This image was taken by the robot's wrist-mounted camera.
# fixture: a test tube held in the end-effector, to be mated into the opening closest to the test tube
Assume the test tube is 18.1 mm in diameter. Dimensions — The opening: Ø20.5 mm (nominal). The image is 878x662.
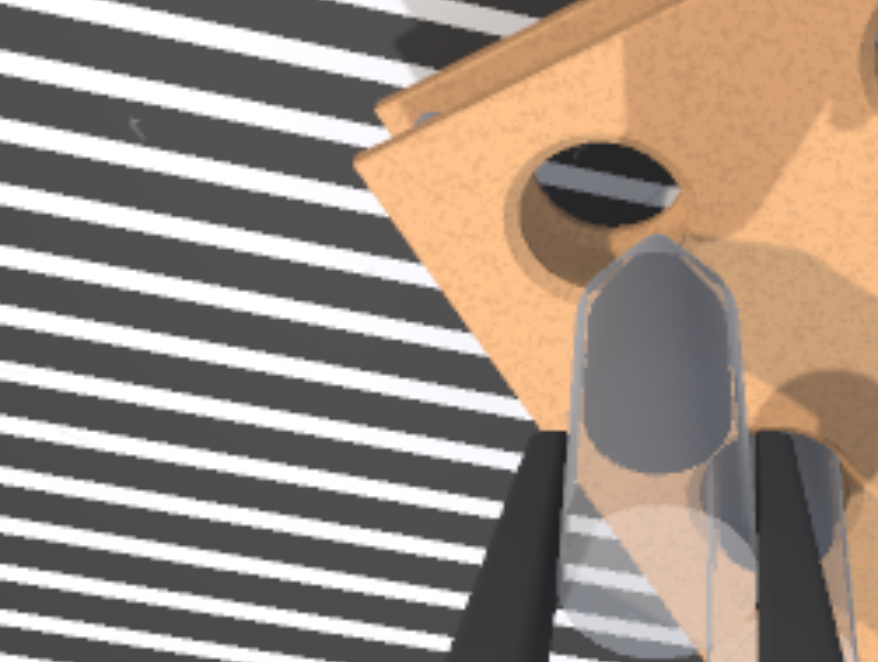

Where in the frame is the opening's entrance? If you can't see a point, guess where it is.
(602, 224)
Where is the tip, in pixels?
(656, 250)
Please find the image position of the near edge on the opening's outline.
(609, 148)
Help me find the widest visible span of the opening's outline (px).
170 px
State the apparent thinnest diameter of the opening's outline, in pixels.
148 px
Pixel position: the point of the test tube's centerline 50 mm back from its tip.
(658, 512)
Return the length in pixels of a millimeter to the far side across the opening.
7.3
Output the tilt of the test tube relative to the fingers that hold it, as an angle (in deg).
2.7°
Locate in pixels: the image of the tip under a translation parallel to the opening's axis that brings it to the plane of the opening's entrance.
(657, 235)
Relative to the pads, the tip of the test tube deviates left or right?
left
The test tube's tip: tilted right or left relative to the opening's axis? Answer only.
left
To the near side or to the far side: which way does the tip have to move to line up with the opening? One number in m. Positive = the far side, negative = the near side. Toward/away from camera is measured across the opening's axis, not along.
-0.0007
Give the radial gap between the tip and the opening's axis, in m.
0.0068 m
